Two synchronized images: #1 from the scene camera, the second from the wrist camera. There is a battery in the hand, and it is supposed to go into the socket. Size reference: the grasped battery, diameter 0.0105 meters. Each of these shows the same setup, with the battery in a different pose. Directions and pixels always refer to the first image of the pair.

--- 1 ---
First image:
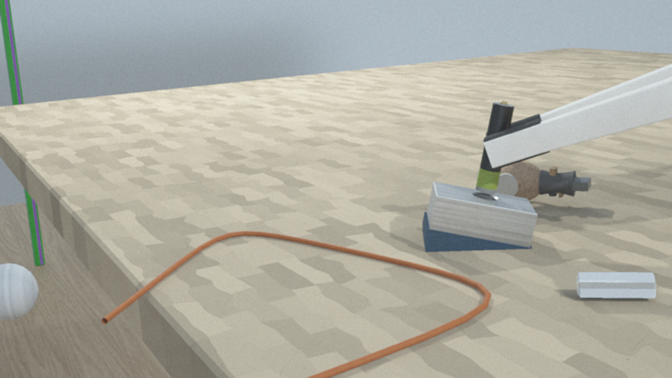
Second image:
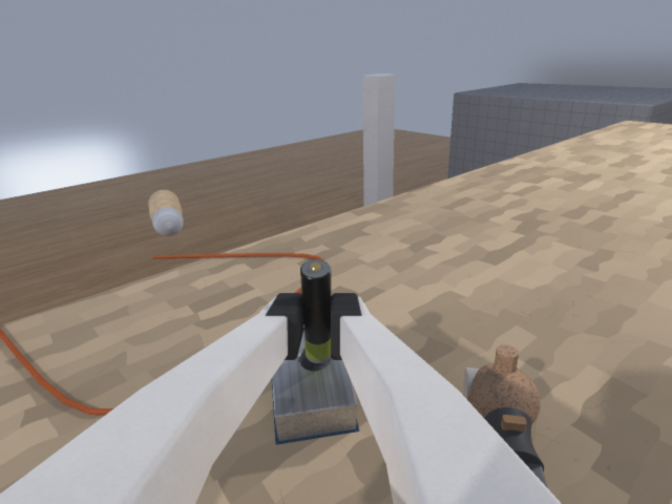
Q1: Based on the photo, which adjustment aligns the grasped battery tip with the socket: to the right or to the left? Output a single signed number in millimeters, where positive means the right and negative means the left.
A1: 0.3
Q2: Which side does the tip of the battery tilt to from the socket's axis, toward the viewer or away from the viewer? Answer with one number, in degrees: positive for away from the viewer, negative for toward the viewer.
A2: 0
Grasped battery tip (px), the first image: (485, 191)
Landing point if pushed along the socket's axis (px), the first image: (484, 195)

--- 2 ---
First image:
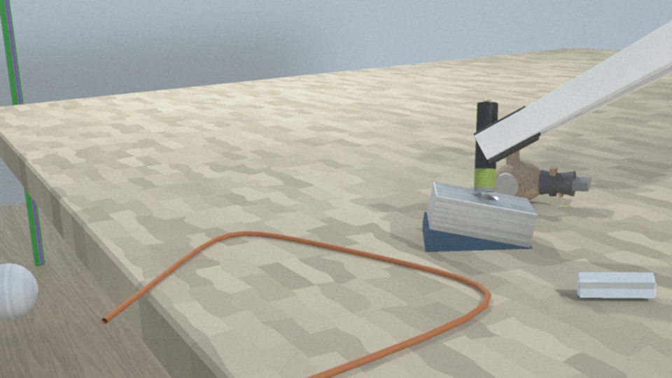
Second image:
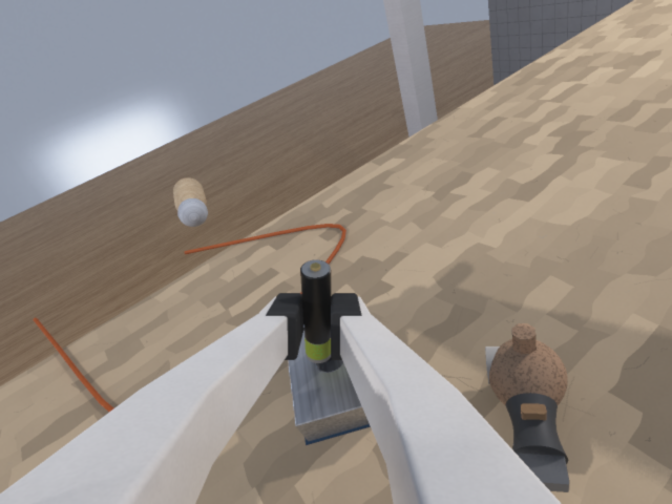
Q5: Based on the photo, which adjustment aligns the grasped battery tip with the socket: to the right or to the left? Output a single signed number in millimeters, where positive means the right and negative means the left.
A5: 0.8
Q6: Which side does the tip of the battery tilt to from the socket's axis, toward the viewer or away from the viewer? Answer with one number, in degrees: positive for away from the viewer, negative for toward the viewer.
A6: -14
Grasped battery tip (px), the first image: (484, 192)
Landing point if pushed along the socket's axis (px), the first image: (483, 197)

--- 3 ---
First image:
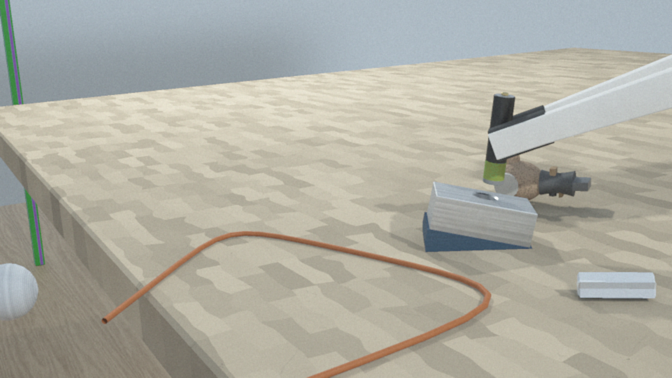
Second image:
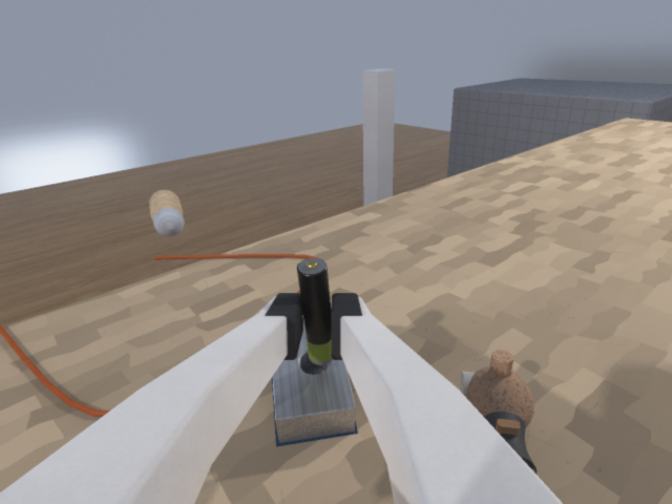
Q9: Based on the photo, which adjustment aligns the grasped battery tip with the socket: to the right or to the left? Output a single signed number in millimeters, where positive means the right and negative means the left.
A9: -2.3
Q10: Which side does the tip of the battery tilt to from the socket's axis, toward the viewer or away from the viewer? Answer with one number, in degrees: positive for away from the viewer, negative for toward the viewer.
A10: 3
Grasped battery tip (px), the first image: (492, 182)
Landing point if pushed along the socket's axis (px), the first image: (490, 195)

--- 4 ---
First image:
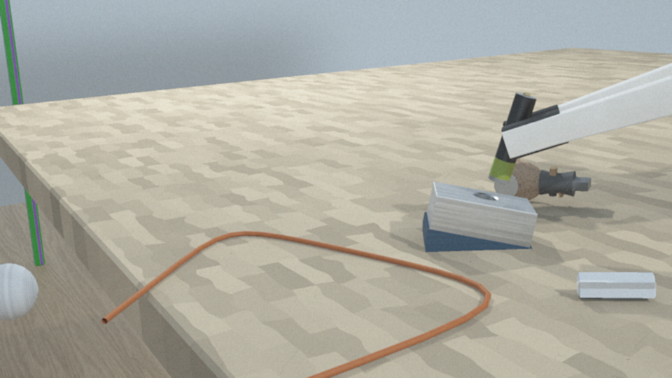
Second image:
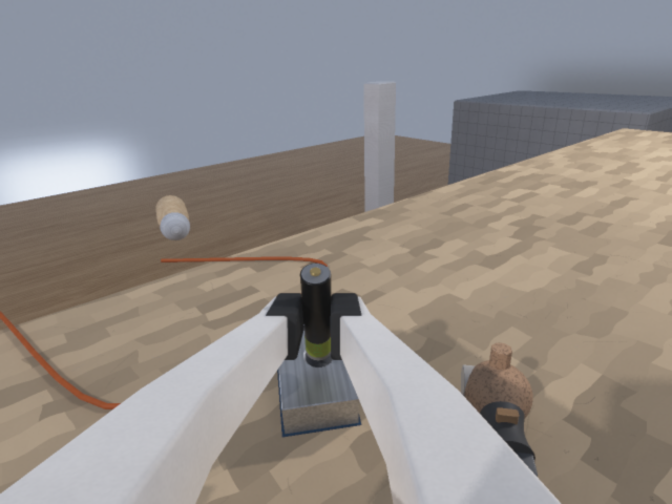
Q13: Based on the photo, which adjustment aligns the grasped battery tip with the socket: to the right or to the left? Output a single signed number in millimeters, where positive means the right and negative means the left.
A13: -4.6
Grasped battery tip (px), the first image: (498, 181)
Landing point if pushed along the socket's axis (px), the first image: (494, 198)

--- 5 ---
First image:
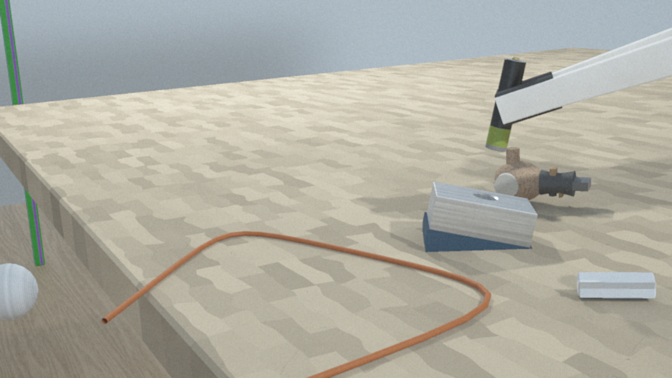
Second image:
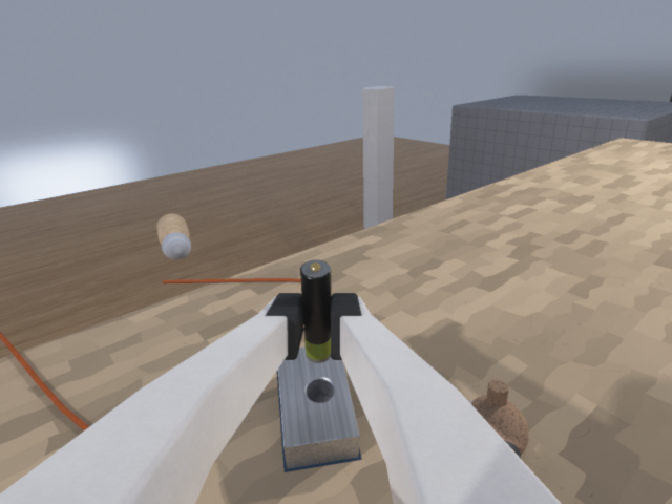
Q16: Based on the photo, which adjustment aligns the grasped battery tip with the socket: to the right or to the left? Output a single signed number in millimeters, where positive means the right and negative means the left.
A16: 0.0
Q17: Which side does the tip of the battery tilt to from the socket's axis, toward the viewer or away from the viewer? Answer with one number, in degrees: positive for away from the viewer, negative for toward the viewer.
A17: 0
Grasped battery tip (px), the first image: (495, 149)
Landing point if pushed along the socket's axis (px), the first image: (485, 196)

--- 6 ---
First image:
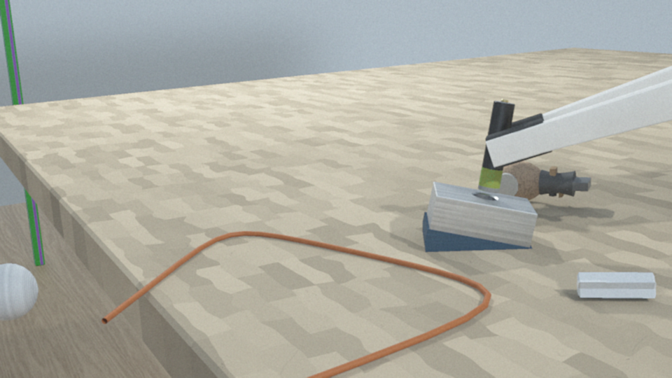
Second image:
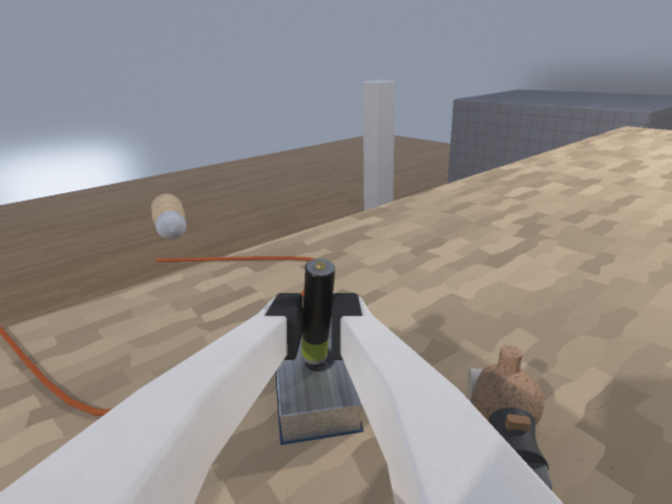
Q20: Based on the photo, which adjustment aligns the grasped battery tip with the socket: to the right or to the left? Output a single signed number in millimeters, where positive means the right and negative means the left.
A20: -0.9
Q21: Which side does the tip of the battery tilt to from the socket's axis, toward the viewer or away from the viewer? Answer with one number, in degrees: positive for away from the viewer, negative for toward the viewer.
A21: -4
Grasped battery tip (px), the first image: (488, 190)
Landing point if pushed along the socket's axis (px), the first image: (486, 197)
